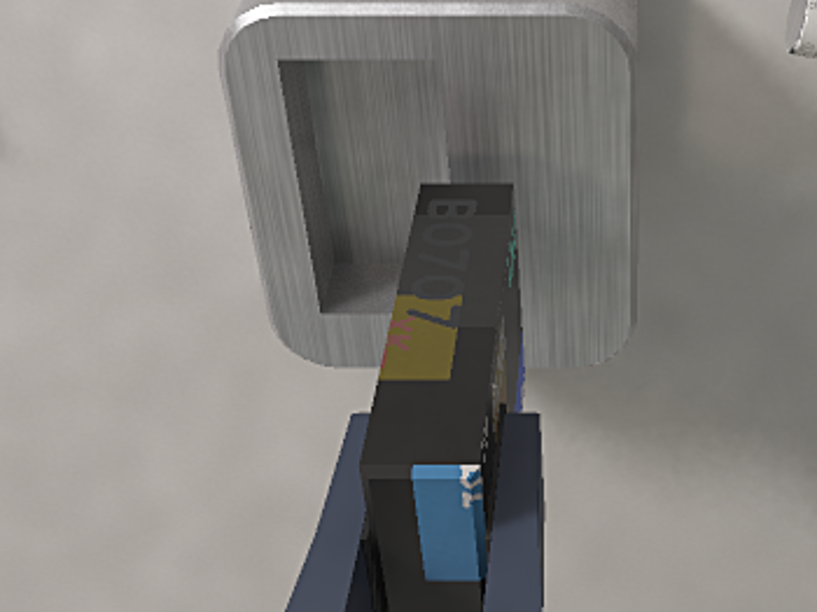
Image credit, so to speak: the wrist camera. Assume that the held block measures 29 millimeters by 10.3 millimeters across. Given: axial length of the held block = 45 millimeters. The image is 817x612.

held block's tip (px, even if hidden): [476, 281]
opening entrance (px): [375, 195]
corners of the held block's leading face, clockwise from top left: [429, 185], [507, 185], [518, 367], [448, 367]
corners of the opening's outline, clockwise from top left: [276, 59], [438, 59], [462, 313], [320, 313]
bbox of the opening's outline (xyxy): [276, 59, 462, 313]
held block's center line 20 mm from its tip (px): [459, 398]
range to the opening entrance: 16.4 cm
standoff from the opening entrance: 7 mm
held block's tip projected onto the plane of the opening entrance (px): [481, 246]
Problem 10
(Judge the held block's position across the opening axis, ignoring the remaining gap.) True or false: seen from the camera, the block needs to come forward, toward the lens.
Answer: True
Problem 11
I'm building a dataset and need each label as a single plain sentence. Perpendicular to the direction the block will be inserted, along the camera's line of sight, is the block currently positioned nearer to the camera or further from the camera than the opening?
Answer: It is positioned further from the camera.
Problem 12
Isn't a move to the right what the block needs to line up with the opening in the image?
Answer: No
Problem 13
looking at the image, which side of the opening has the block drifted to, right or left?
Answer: right
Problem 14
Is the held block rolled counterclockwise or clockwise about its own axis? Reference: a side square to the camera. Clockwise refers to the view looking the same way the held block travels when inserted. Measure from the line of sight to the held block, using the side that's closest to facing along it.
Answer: counterclockwise
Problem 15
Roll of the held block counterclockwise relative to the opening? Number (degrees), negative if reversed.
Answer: 0
